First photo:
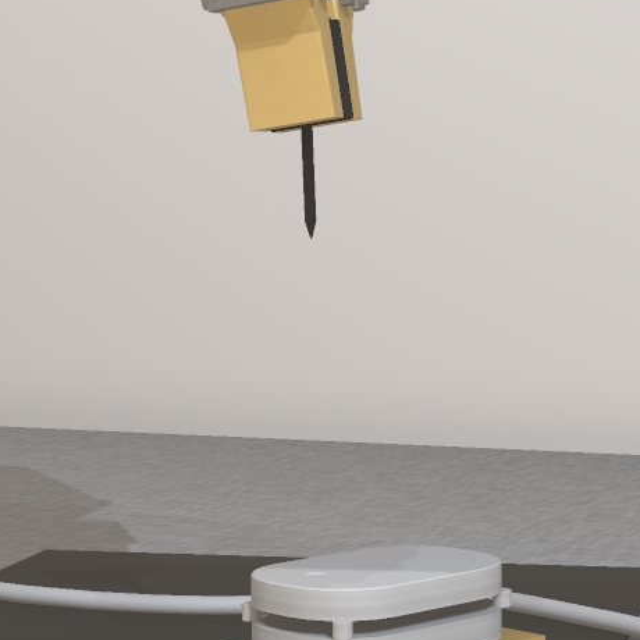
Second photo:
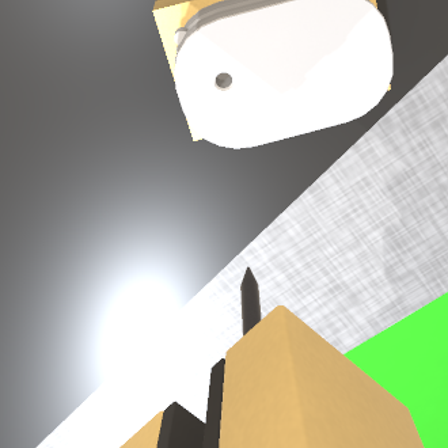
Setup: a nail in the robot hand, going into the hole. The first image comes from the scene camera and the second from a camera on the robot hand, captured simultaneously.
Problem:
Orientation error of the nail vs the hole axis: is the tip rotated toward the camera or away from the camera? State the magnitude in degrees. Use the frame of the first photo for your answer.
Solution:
Away, 2 degrees

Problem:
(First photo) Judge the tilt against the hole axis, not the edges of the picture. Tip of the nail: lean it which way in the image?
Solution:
Left

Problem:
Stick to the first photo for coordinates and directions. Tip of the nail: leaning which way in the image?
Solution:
Right

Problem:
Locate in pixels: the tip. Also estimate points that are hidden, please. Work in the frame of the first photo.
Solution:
(311, 238)

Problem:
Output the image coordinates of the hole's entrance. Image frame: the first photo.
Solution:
(316, 574)

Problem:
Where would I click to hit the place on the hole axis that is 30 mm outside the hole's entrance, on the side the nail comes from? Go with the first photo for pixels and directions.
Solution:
(314, 458)

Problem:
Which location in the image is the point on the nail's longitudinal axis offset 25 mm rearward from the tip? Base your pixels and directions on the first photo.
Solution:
(307, 139)

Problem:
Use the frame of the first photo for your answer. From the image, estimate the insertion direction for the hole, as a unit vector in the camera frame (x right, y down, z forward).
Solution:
[0.01, 1.00, 0.09]

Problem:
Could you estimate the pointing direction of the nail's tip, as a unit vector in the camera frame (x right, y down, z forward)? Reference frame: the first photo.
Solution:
[0.04, 0.99, 0.12]

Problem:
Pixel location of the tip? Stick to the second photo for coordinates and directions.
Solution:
(248, 267)

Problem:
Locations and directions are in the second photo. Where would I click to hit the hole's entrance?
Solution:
(224, 81)

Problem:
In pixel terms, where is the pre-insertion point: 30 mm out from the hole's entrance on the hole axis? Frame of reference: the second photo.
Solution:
(229, 123)

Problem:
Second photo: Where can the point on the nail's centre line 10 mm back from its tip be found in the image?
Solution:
(251, 313)

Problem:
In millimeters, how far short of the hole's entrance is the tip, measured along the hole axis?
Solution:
85.7 mm

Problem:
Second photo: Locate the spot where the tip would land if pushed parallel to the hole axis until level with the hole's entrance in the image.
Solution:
(224, 79)

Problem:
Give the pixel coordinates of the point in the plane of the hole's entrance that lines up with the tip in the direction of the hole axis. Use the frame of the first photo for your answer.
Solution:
(315, 574)
